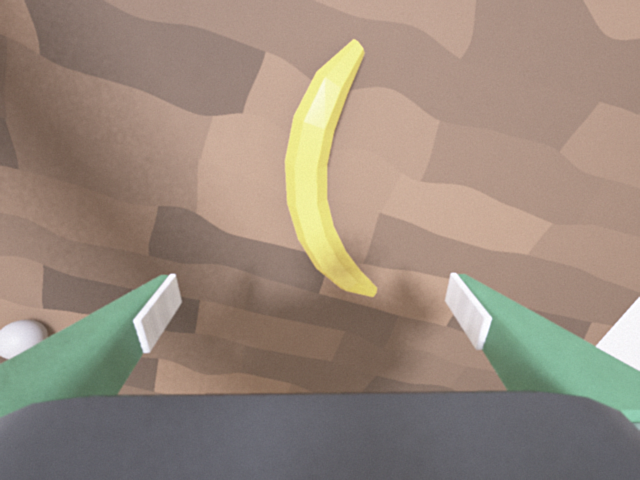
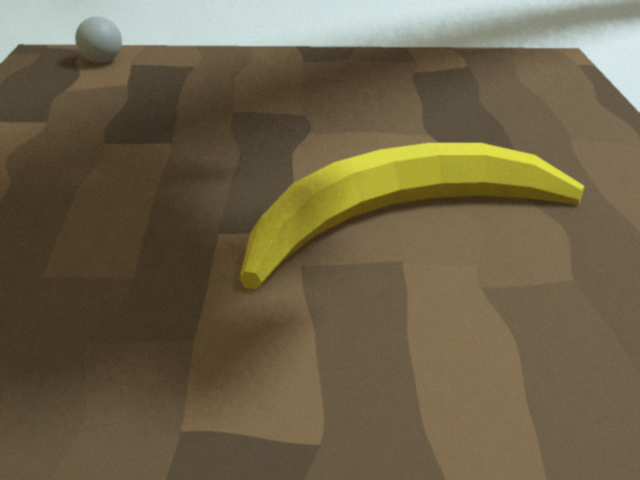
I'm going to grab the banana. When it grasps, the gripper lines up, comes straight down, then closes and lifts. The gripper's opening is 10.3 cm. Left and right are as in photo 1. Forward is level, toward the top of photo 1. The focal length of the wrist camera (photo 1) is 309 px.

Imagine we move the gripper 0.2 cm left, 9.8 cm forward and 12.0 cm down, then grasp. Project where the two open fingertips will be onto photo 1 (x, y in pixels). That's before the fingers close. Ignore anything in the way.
(222, 36) and (394, 38)

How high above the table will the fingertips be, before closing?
1.0 cm

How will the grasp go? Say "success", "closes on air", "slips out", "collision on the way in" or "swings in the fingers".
slips out

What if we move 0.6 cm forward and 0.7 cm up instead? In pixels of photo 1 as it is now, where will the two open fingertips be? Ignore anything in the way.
(167, 285) and (458, 284)

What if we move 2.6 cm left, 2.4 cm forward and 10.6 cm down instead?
(196, 167) and (352, 167)

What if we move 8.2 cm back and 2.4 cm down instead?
(223, 386) and (405, 384)

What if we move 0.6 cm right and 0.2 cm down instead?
(196, 284) and (459, 283)

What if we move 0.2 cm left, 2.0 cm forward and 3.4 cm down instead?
(195, 208) and (421, 208)

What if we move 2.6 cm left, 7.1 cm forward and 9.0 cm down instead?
(170, 86) and (358, 87)
